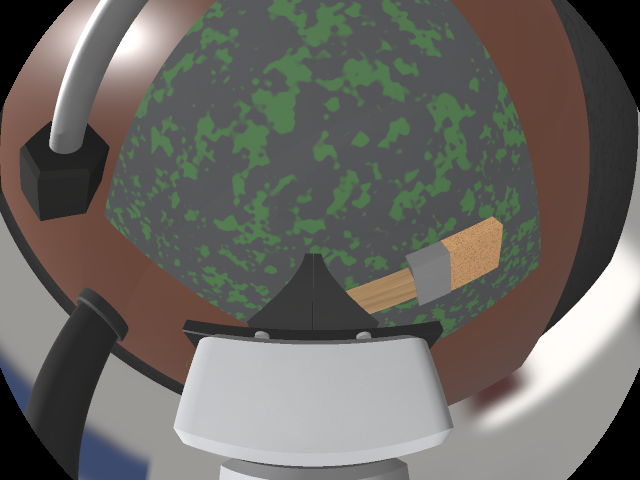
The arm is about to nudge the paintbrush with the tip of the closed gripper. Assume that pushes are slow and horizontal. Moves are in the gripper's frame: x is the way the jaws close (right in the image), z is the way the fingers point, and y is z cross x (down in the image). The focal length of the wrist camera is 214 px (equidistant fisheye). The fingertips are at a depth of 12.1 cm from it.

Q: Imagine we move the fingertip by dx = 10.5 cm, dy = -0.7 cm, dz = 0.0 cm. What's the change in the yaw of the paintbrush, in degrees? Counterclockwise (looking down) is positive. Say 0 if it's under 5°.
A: -9

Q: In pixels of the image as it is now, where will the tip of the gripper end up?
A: (469, 247)

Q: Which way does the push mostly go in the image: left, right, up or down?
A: right
